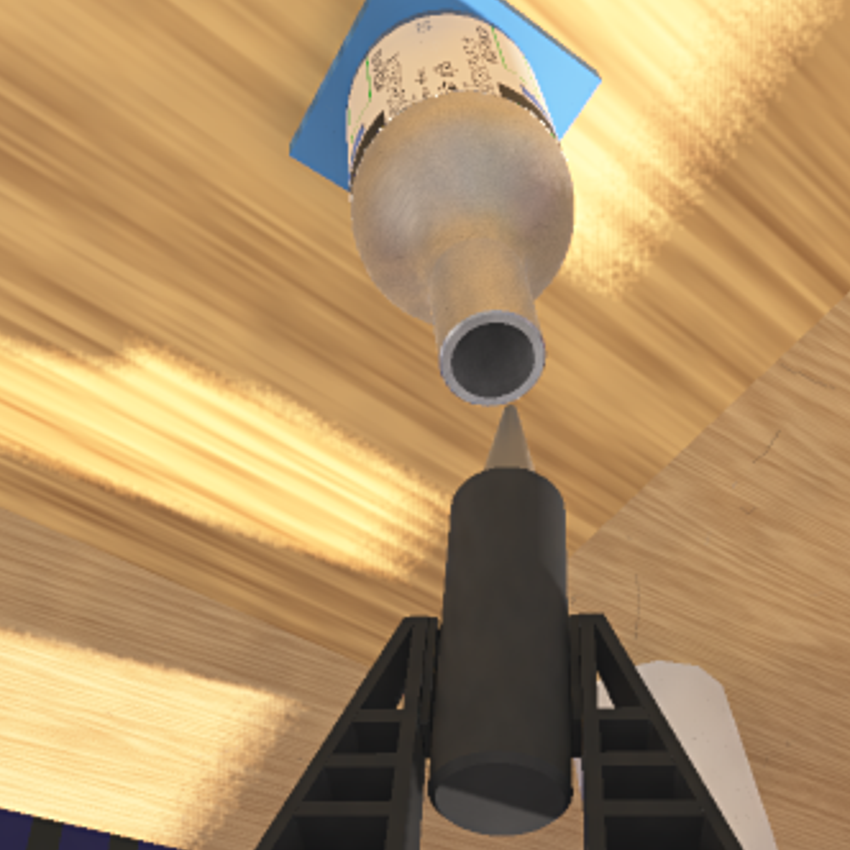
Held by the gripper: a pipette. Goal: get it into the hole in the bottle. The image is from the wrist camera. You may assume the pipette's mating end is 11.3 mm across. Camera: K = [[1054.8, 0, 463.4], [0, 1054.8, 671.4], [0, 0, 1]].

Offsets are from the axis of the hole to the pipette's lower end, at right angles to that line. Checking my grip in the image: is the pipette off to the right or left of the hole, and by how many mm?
Right, 1.2 mm
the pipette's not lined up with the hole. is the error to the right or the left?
to the right
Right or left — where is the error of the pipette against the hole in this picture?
Right
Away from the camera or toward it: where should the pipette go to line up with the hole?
Toward it
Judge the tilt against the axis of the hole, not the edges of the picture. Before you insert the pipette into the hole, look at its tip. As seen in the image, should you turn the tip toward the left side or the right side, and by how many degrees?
The left side, 7.9 degrees
